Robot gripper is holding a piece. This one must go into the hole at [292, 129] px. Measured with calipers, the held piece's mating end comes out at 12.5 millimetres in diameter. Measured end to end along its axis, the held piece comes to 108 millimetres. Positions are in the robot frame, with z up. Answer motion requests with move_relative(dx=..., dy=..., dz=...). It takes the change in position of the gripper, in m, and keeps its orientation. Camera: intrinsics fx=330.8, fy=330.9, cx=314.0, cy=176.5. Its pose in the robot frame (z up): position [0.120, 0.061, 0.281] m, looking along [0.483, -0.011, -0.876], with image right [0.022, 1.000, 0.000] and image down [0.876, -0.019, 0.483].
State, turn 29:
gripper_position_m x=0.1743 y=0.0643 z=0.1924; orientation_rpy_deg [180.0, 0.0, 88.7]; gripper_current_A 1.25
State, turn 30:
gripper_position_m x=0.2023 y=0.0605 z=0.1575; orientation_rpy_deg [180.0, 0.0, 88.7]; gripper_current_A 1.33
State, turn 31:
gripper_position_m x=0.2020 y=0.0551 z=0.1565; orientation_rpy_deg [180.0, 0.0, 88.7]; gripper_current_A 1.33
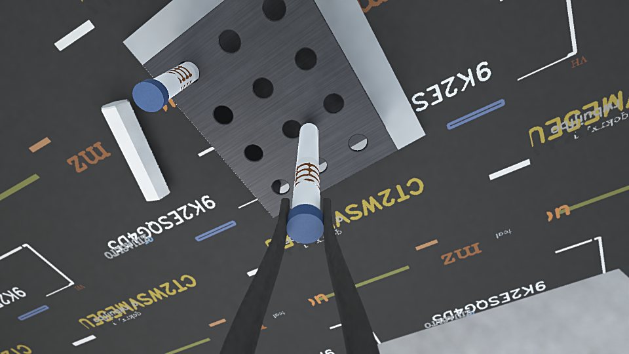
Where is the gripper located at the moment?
x=0.2020 y=0.0551 z=0.1565
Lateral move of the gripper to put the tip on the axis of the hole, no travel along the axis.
move_relative(dx=0.0015, dy=-0.0123, dz=0.0000)
